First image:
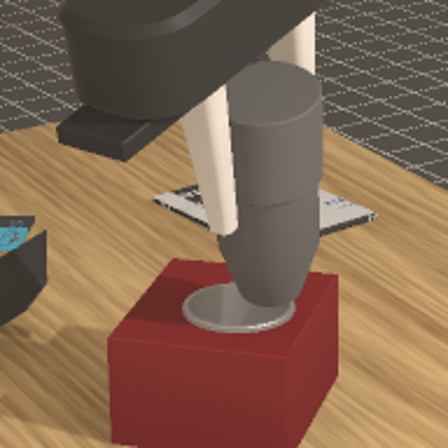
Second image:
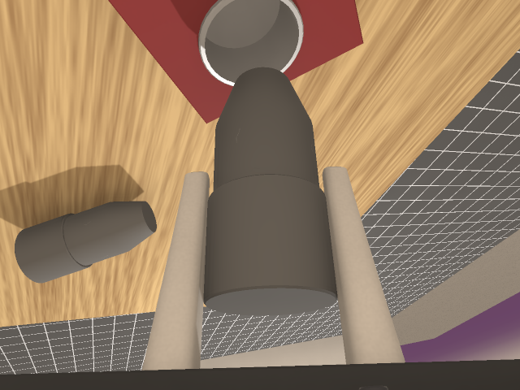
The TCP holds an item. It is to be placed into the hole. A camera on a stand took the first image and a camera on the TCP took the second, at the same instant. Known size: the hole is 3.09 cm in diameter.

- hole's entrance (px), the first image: (238,304)
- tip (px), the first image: (270,287)
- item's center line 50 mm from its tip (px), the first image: (265,150)
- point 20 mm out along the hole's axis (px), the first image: (237,243)
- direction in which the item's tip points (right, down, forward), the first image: [0.11, 0.78, 0.62]
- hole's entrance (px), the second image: (252,43)
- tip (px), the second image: (262,88)
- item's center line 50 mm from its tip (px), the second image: (267,228)
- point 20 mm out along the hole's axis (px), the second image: (269,82)
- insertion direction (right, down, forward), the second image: [-0.25, -0.78, 0.57]
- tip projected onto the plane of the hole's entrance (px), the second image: (256,73)
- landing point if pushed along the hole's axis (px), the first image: (270,312)
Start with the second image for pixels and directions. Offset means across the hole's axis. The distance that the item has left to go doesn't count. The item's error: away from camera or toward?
Away from the camera.
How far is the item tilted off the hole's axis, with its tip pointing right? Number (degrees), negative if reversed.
15
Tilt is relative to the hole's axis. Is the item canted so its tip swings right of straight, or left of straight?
Right
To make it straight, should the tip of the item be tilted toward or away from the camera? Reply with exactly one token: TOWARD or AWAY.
AWAY
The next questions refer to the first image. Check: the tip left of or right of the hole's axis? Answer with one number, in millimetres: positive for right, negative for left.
9.7
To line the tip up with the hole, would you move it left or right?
left
